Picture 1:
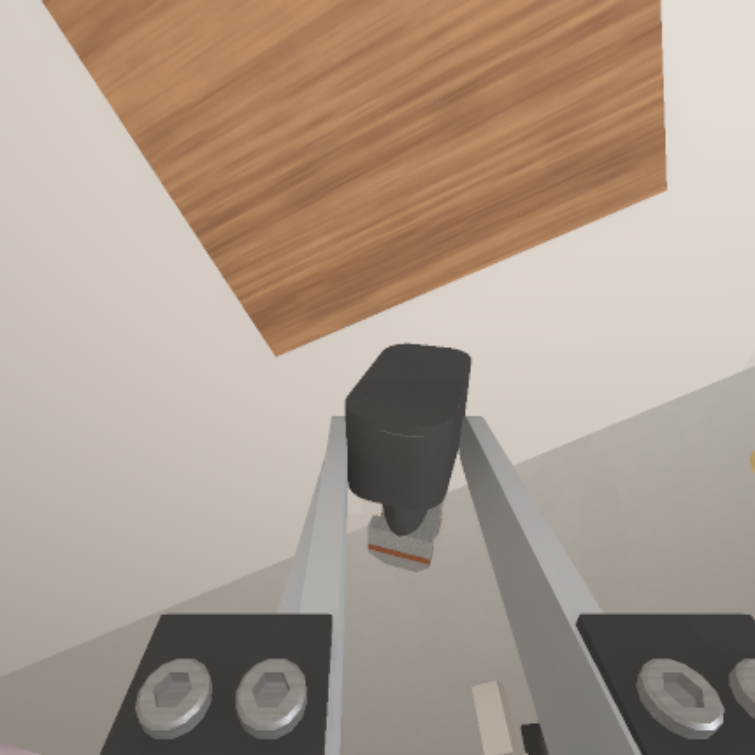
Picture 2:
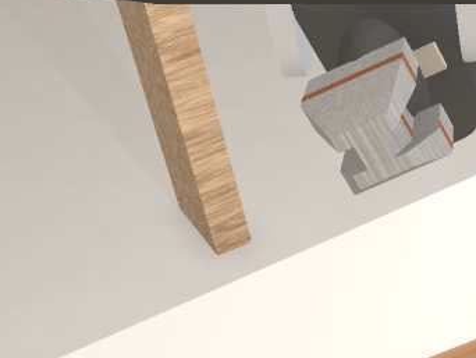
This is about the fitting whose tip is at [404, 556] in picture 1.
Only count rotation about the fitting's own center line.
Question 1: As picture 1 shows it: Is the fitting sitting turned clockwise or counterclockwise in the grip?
clockwise
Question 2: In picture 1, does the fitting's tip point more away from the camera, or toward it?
away
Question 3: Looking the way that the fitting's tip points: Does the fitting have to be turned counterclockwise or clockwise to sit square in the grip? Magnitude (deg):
20° counterclockwise
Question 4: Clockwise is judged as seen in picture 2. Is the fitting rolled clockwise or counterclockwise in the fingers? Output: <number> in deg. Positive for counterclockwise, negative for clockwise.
20
